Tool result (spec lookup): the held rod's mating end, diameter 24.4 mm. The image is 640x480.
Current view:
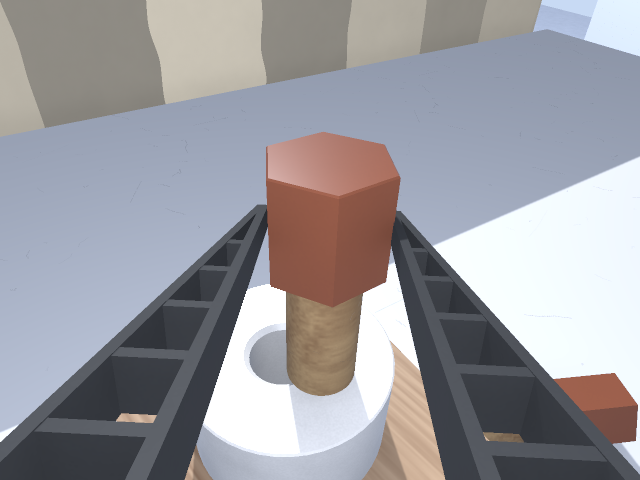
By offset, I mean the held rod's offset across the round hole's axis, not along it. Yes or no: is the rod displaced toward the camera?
Yes
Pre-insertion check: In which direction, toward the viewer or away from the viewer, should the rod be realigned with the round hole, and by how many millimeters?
Away from the viewer, 9.3 mm
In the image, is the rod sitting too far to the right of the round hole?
Yes
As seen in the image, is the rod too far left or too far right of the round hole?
Too far right
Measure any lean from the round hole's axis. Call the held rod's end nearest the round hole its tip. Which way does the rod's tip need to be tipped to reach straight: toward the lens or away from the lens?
Away from the lens, by 3°.
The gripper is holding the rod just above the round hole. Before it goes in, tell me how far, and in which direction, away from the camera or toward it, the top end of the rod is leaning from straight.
3 degrees, away from the camera
